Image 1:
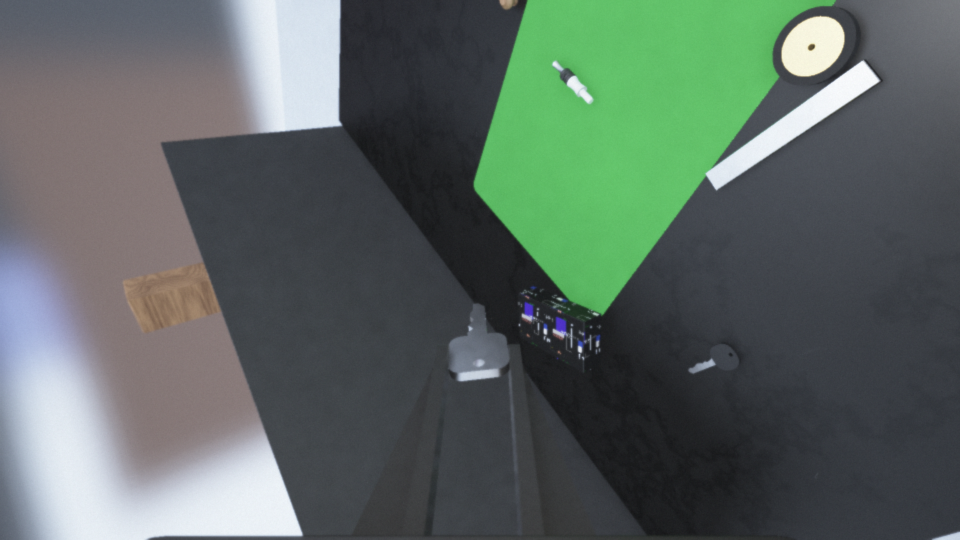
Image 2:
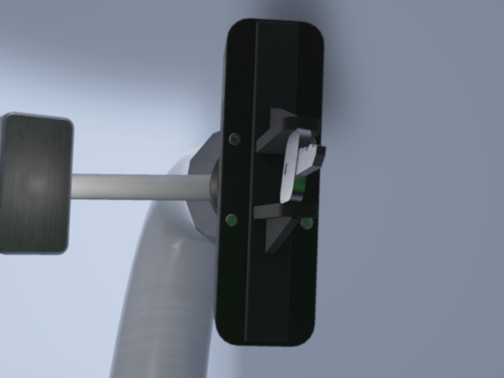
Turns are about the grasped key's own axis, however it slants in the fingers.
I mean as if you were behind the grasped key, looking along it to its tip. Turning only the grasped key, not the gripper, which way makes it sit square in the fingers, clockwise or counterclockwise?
clockwise
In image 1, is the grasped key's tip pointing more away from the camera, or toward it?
away
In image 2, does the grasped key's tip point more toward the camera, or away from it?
toward
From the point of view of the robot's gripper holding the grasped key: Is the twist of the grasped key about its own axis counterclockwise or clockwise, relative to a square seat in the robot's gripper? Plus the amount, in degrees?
counterclockwise, 6°
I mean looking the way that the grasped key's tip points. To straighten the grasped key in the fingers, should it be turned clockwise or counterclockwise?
clockwise
